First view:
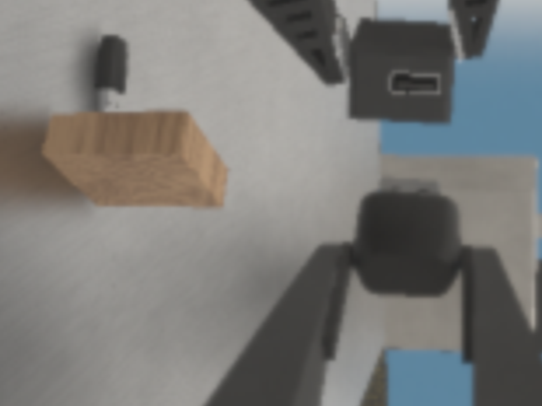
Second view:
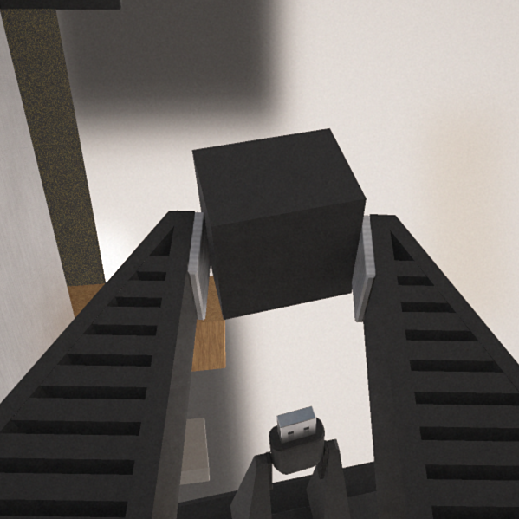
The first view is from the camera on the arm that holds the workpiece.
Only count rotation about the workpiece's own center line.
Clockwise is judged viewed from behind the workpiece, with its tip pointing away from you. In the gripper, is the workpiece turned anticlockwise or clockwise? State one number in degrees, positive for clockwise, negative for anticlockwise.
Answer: 3.8
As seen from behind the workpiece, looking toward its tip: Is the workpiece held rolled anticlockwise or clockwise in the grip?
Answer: clockwise
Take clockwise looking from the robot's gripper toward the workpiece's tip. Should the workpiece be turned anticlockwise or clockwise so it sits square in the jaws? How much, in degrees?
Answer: anticlockwise, 3.8 degrees
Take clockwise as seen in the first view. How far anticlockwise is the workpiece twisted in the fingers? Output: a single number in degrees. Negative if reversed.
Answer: -3.8
